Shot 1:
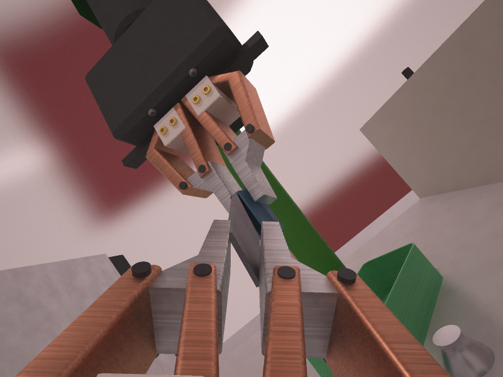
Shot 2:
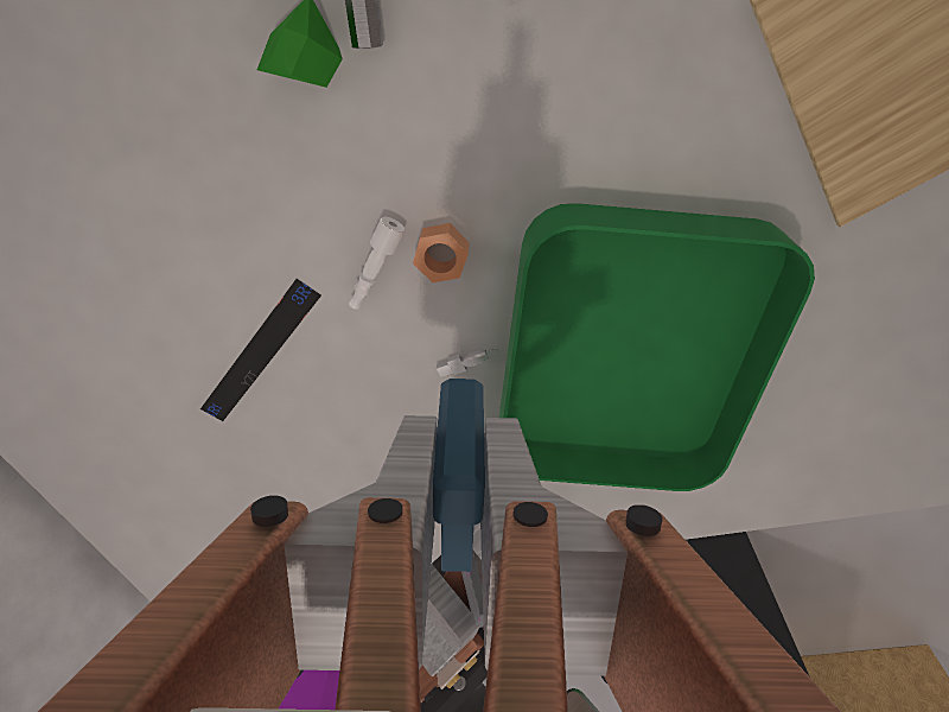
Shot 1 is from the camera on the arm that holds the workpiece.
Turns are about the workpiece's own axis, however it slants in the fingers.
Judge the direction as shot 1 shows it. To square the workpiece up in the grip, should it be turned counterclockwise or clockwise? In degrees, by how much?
Clockwise, 27°
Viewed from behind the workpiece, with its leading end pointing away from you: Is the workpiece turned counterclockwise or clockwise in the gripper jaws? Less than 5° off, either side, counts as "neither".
Counterclockwise
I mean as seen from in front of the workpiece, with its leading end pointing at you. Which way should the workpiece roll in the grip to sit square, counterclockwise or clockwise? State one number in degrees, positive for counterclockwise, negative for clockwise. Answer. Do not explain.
27
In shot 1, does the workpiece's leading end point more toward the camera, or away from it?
Away
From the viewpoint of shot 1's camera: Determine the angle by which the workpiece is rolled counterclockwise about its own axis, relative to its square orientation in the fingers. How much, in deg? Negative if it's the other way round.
27
